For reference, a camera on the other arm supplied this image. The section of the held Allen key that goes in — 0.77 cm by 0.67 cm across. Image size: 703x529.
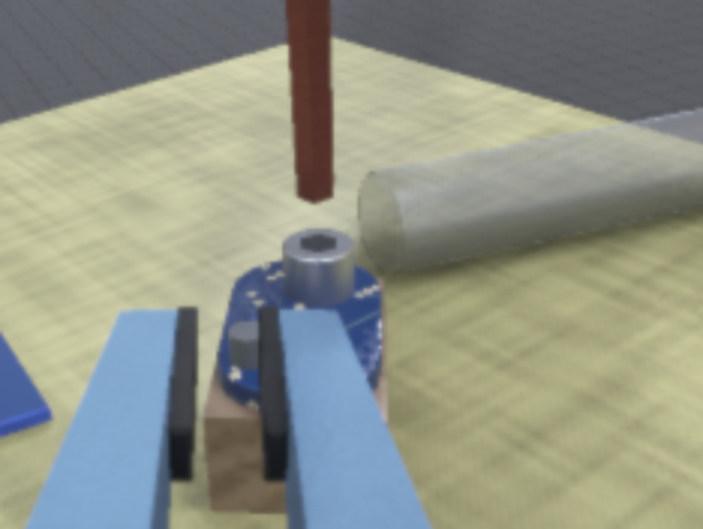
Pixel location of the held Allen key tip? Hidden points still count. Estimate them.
(315, 192)
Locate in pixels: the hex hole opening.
(318, 243)
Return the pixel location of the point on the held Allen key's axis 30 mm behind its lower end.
(310, 52)
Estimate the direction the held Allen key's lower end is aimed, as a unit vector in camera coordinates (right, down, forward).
[0.10, 0.63, 0.77]
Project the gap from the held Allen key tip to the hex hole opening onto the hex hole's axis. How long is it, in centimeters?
1.26 cm
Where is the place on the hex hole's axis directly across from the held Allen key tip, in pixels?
(317, 182)
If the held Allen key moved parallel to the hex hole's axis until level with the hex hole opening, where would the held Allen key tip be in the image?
(316, 253)
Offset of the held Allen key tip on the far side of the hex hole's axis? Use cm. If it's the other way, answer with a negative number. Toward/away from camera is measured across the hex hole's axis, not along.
-0.42
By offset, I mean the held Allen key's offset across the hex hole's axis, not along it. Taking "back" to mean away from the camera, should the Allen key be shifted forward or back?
back
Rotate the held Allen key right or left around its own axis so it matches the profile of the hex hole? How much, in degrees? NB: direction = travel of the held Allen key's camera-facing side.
Unclear from this view: probably between 14° left and 19° right. A closer look or another angle would help.
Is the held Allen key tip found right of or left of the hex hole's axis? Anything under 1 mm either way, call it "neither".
neither
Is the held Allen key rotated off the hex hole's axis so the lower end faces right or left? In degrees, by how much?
right, 1°
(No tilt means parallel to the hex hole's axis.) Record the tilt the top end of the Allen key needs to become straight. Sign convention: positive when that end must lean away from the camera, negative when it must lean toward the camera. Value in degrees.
18°
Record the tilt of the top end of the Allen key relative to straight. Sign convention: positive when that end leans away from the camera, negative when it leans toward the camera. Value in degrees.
-18°
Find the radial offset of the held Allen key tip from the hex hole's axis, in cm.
0.42 cm
